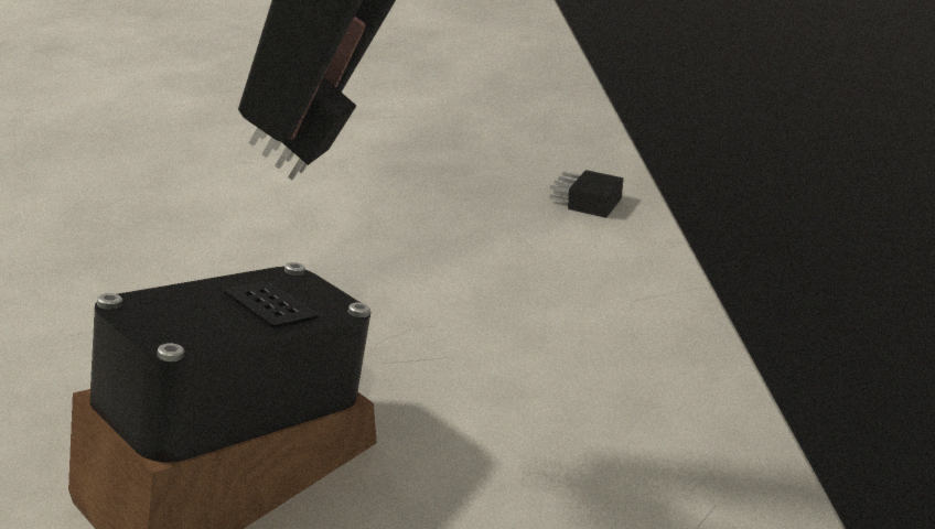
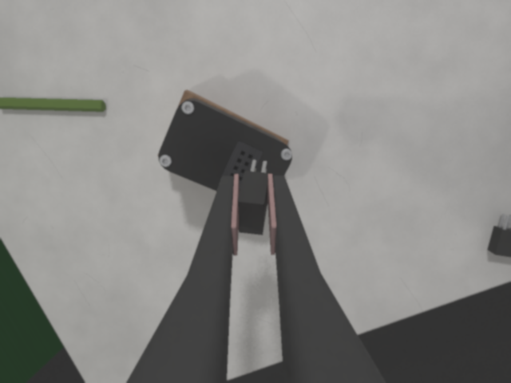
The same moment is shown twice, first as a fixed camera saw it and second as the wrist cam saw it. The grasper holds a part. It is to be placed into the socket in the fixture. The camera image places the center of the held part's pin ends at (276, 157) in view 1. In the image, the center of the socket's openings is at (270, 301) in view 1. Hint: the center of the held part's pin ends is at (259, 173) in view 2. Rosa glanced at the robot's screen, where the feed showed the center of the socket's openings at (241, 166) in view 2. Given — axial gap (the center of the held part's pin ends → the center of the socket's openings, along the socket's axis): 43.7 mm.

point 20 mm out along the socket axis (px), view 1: (278, 241)
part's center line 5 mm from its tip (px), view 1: (283, 146)
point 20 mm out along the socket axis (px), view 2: (244, 174)
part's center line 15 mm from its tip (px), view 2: (255, 195)
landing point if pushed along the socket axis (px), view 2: (248, 156)
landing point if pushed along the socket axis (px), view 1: (260, 291)
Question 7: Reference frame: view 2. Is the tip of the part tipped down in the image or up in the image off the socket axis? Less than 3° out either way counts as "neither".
up
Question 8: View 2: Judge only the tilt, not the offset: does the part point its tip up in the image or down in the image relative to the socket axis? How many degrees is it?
27.4° up
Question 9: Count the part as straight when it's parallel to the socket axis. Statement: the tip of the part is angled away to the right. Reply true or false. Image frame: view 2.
true
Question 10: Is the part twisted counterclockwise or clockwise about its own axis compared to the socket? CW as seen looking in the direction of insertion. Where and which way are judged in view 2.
counterclockwise
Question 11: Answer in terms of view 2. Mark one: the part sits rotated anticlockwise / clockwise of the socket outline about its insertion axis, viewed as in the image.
anticlockwise
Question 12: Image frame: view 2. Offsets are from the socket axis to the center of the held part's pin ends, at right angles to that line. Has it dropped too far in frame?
No
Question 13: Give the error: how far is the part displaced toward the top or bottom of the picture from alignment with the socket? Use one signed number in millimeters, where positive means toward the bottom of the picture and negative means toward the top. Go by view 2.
-6.1 mm
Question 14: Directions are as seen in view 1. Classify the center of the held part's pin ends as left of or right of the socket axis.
left
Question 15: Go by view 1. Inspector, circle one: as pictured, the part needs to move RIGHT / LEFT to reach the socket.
Right
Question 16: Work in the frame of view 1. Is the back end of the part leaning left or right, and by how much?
Right, 17.4°
